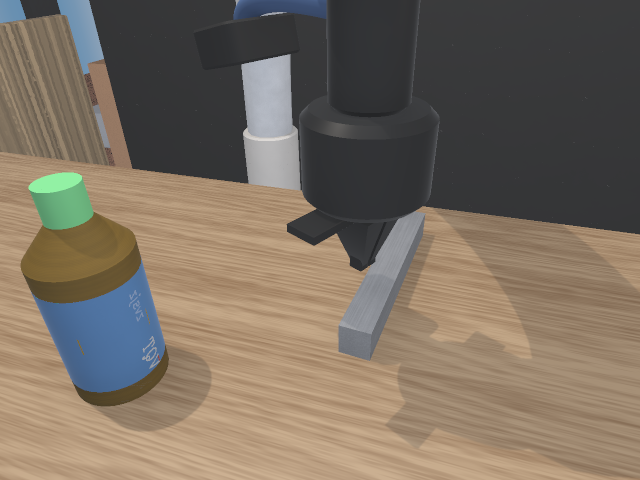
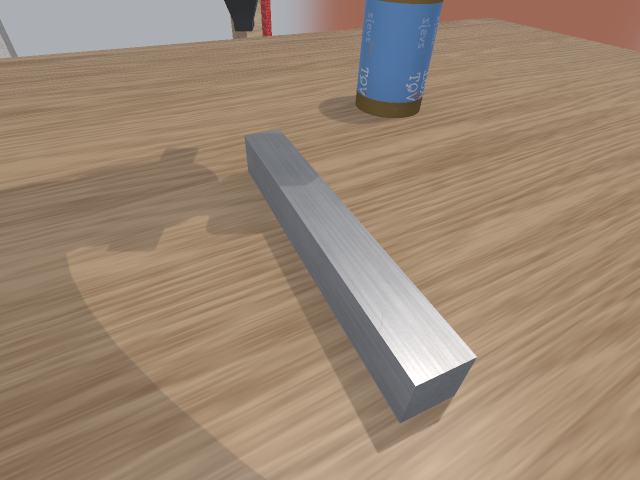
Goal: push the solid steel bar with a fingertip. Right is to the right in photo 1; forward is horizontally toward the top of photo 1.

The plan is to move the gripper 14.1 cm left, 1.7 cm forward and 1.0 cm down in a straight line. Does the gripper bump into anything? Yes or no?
Yes
